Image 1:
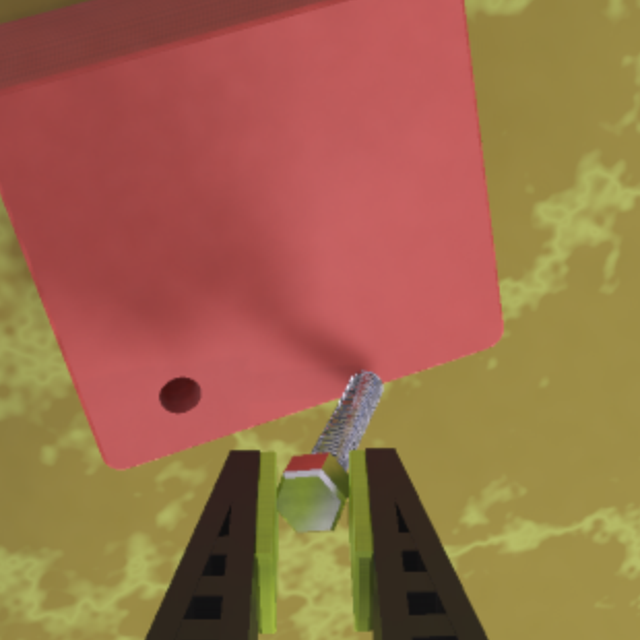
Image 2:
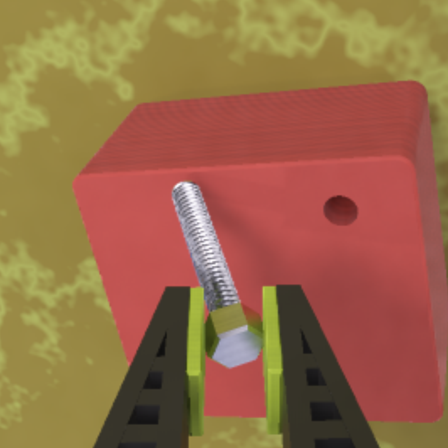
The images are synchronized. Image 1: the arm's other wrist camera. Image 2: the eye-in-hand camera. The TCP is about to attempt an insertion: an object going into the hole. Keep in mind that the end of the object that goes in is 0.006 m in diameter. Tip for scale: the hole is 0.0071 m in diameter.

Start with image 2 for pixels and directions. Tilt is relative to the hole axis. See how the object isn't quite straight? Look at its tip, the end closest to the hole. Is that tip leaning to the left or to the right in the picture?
Left
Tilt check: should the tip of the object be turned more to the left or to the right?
right
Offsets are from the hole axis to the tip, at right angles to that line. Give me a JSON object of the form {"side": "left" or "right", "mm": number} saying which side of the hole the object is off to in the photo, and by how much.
{"side": "left", "mm": 30}
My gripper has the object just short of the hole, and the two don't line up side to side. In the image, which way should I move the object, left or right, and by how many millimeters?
Right, 30 mm
